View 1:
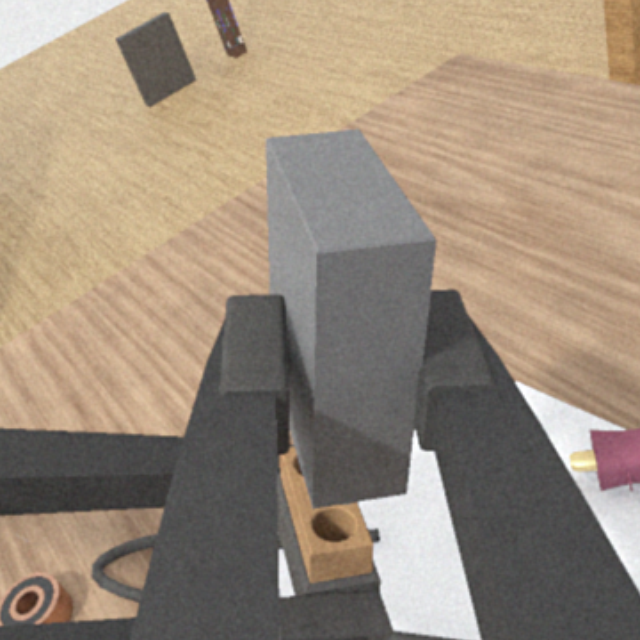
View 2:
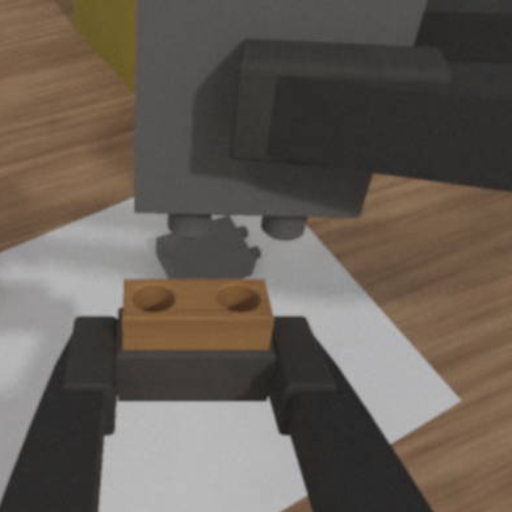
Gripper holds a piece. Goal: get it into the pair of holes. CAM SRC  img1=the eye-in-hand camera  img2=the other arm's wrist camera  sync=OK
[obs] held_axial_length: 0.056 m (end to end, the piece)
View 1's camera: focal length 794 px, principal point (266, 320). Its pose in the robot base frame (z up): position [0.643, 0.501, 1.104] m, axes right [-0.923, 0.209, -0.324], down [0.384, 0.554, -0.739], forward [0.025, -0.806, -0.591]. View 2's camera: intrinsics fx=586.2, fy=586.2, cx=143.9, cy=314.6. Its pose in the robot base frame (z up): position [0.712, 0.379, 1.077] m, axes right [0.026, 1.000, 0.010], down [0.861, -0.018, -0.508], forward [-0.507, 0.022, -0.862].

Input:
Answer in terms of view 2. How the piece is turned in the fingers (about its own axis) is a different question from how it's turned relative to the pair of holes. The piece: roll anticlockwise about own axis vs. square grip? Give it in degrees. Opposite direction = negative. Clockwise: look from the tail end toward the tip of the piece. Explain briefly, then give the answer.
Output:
Across its tip, its midline runs from (167, 227) to (302, 230)
Square in the fingers, that would run from (168, 221) to (304, 237)
So it's rolled about 10° anticlockwise
Final answer: 10

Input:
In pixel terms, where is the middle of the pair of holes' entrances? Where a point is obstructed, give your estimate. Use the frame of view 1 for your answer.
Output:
(323, 492)

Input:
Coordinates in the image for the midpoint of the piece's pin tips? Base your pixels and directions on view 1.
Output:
(331, 456)

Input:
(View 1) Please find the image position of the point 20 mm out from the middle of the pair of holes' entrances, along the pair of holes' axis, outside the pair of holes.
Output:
(325, 419)

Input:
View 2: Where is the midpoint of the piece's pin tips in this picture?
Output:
(235, 229)

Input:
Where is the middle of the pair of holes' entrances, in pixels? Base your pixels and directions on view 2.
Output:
(196, 297)

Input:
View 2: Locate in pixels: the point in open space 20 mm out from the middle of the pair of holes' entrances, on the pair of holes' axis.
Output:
(203, 210)

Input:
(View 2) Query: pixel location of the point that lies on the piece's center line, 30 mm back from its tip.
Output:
(261, 57)

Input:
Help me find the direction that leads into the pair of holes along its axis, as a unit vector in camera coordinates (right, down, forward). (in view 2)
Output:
[0.00, 0.75, 0.67]

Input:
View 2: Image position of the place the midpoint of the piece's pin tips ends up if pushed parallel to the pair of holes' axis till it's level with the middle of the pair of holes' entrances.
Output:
(226, 297)

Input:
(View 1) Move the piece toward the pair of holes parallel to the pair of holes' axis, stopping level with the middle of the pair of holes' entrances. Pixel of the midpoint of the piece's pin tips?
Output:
(330, 514)

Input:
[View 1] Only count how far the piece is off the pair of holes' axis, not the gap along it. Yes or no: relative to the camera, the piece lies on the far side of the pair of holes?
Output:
No

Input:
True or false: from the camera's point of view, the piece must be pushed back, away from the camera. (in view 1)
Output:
True

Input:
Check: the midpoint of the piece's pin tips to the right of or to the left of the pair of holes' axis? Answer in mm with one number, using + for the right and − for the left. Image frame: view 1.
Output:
1.4

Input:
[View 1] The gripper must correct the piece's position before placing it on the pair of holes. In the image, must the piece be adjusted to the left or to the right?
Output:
To the left
